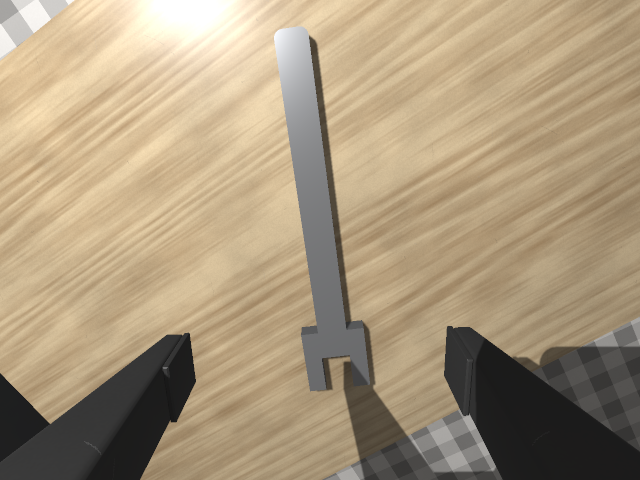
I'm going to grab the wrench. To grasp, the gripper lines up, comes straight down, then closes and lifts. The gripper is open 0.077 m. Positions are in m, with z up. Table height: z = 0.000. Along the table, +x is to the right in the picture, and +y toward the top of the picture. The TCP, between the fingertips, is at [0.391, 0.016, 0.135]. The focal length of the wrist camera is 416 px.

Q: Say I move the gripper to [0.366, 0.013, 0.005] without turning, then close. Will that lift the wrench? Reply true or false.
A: true

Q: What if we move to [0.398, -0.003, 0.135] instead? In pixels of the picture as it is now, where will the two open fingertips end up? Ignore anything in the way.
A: [219, 410] and [461, 405]

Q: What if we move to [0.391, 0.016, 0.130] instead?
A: [195, 348] and [438, 342]

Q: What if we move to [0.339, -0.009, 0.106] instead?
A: [87, 372] and [283, 367]

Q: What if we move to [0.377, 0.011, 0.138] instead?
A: [143, 376] and [397, 370]

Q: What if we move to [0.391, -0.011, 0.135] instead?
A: [200, 432] and [437, 427]

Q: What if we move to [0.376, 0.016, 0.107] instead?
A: [174, 315] and [382, 310]

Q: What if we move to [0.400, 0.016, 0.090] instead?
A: [247, 297] and [435, 292]
